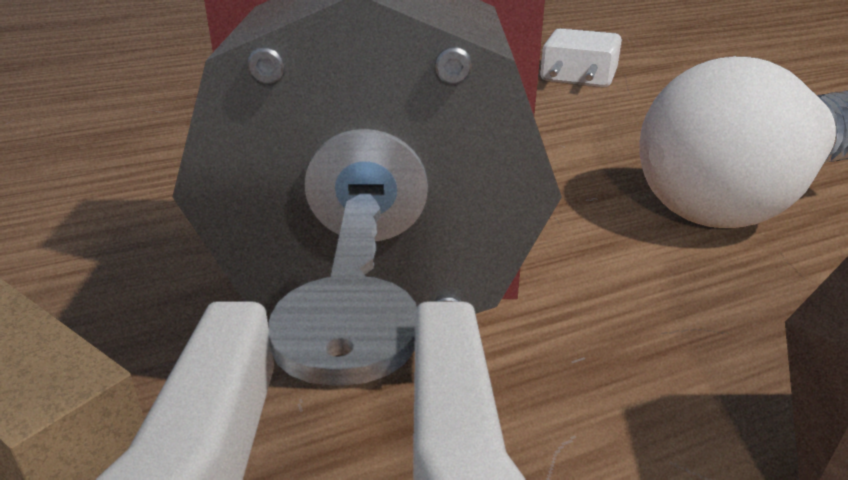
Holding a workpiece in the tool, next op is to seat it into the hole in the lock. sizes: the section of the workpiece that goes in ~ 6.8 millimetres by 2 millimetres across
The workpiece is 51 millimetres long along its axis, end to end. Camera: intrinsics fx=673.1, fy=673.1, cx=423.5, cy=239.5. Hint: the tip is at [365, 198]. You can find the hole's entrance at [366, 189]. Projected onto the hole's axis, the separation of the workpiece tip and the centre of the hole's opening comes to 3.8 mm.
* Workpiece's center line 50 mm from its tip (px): [337, 369]
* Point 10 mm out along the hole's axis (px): [362, 213]
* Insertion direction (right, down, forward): [0.00, -0.53, 0.85]
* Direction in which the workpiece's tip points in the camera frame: [0.00, -0.52, 0.85]
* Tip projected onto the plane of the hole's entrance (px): [366, 189]
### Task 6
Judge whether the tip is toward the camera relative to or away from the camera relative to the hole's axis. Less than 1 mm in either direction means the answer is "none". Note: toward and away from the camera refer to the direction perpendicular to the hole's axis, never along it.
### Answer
none
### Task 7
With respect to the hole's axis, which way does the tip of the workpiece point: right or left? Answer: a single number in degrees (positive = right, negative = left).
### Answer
0
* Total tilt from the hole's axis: 0°
